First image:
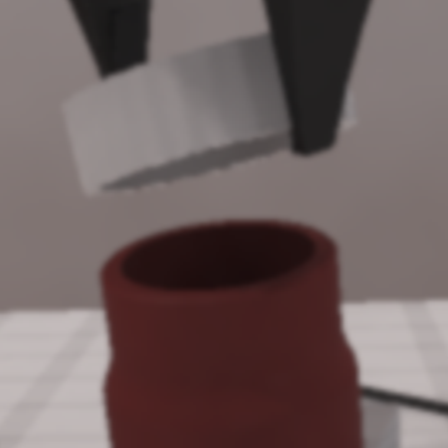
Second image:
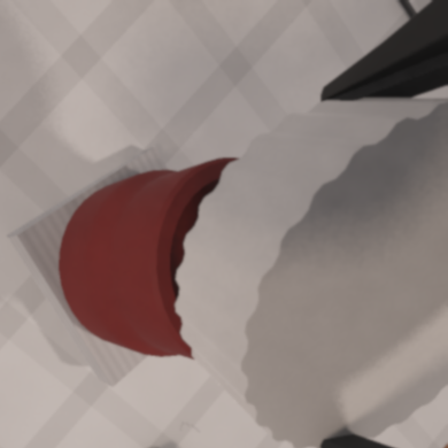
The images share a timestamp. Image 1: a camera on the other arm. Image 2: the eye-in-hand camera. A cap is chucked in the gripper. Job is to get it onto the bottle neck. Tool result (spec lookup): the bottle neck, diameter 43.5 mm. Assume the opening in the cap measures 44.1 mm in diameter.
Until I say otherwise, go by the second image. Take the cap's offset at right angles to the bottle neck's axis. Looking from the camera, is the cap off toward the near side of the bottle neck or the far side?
Near side

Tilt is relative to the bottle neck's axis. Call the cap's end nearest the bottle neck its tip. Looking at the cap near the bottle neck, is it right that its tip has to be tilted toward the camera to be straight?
Yes

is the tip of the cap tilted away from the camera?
yes

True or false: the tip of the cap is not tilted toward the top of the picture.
False
